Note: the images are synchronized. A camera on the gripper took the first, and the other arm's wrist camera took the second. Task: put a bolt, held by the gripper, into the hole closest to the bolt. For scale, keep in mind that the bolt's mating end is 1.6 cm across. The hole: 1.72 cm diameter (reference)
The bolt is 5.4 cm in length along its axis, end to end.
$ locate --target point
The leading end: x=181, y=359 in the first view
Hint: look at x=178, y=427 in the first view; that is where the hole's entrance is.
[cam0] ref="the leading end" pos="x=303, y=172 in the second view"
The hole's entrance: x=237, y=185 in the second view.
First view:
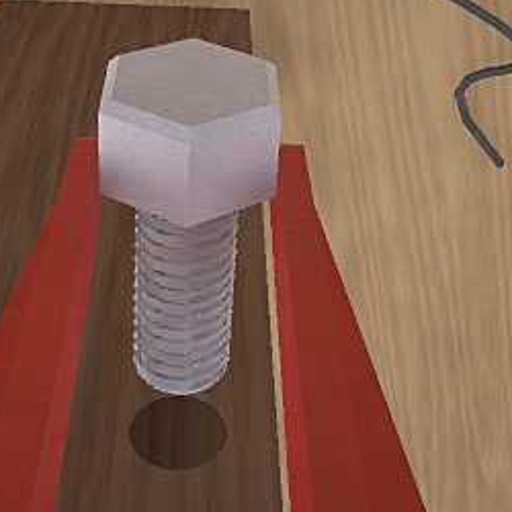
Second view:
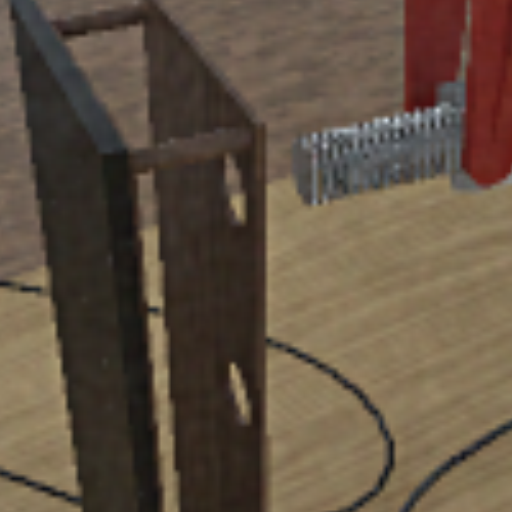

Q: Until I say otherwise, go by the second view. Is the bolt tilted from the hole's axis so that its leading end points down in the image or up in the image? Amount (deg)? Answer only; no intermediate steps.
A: 0°
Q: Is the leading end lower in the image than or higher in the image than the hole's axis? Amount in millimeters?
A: 0 mm
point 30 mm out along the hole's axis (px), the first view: x=184, y=292
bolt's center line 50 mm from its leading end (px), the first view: x=191, y=101
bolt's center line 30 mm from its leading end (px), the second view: x=425, y=145
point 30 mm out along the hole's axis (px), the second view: x=363, y=157
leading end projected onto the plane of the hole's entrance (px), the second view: x=238, y=186
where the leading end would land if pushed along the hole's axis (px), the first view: x=178, y=426
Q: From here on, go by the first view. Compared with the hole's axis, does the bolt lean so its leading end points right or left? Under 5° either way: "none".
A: none
